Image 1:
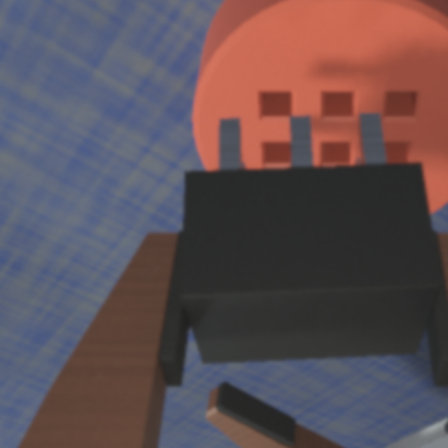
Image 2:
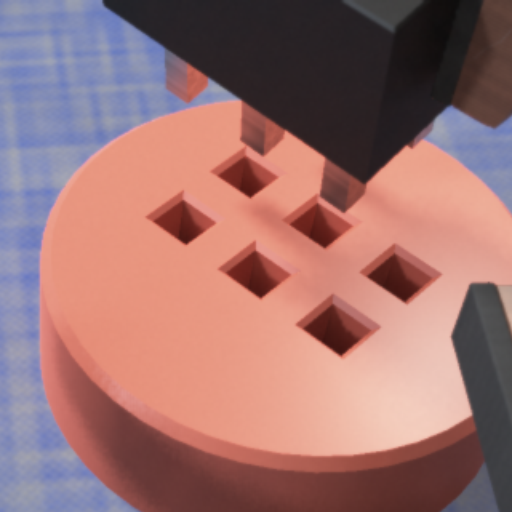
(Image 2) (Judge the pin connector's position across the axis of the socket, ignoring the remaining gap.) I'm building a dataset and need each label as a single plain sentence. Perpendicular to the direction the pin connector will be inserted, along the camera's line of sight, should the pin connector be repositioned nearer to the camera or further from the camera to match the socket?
It should be repositioned nearer to the camera.
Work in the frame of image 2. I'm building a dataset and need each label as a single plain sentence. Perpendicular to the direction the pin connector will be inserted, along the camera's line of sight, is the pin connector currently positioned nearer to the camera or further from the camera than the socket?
It is positioned further from the camera.
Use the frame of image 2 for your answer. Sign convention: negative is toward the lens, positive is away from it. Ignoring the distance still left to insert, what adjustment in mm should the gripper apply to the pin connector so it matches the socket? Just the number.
-9.6
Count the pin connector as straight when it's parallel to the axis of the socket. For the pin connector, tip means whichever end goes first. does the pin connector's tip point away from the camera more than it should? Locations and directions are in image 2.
yes
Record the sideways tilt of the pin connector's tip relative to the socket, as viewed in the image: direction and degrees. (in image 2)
Right, 4°
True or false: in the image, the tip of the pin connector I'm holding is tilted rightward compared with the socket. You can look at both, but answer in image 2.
True
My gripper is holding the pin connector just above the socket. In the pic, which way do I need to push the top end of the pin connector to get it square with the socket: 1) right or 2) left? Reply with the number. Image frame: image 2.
1
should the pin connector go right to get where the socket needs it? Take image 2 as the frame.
yes
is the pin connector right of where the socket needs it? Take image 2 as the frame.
no
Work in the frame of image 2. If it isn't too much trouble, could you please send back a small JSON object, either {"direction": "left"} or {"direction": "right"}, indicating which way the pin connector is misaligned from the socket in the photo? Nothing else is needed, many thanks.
{"direction": "left"}
